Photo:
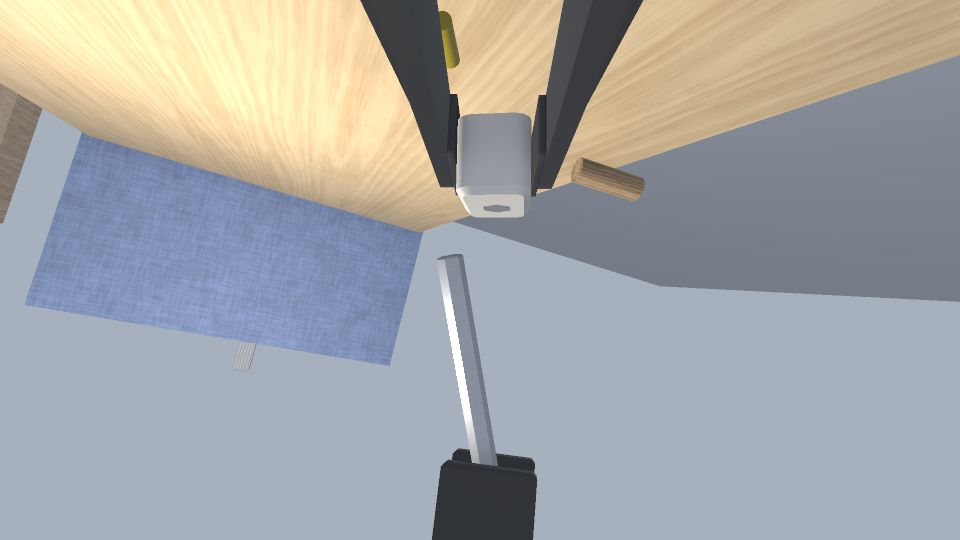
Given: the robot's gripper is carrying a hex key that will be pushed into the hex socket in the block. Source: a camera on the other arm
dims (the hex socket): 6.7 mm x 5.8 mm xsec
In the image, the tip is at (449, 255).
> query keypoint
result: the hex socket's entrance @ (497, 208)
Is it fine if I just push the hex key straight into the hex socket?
Not yet. Swing the hex key's back end 10° to the left and 15° toward the viewer, pivoting on its tip. Twist it 13° clockwise, as seen from its back end. Shift the hex key 10.3 mm to the right and 1.1 mm toward the viewer. Then push it straight in.

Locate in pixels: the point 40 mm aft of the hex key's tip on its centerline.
(478, 424)

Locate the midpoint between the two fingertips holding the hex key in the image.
(492, 459)

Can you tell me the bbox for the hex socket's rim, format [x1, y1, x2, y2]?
[483, 204, 510, 212]

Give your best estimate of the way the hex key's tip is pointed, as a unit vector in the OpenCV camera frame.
[-0.16, -0.98, -0.14]

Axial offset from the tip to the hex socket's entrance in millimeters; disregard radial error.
10.6 mm

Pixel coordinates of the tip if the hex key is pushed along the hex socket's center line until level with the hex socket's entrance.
(450, 208)

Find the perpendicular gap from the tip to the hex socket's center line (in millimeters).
10.3 mm
